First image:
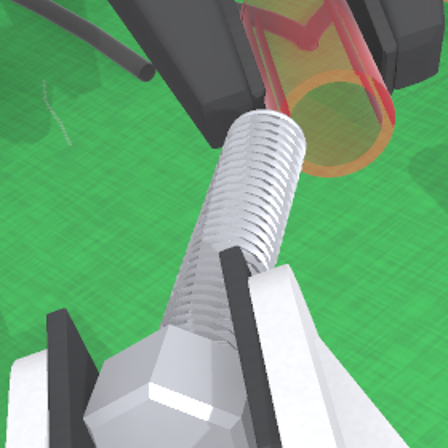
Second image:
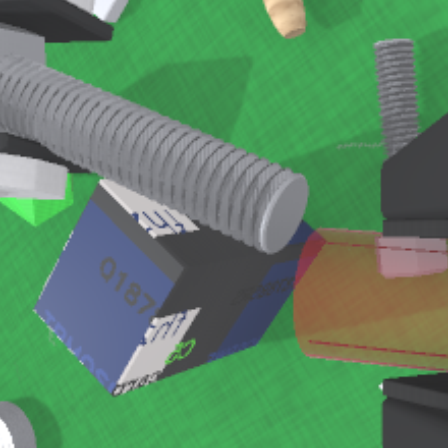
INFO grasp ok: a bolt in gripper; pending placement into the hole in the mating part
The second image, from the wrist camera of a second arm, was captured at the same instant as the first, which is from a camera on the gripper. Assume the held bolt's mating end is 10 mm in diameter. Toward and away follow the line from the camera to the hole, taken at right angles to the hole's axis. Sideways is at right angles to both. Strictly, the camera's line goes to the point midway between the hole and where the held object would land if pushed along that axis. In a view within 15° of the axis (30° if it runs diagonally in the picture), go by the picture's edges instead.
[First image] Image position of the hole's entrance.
(334, 124)
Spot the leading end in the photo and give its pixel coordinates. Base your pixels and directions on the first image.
(266, 142)
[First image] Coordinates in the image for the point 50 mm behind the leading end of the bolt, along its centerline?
(179, 423)
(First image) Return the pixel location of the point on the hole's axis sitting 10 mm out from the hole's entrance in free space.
(349, 163)
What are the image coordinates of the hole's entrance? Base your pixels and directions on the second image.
(317, 292)
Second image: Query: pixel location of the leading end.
(287, 215)
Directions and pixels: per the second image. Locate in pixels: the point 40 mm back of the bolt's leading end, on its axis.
(34, 101)
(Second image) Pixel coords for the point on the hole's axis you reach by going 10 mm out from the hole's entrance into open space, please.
(238, 284)
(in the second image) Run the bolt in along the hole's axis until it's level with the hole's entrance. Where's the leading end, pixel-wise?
(315, 217)
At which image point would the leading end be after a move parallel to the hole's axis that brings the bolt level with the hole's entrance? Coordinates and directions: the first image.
(263, 129)
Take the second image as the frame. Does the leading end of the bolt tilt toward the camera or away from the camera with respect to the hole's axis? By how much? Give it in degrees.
toward, 1°
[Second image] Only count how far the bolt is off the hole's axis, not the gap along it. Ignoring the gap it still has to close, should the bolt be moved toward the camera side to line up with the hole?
No
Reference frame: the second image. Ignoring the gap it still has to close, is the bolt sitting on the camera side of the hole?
Yes
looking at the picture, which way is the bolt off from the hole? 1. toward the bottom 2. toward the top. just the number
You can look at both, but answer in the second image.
2
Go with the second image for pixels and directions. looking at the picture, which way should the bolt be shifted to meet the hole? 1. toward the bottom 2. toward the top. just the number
1
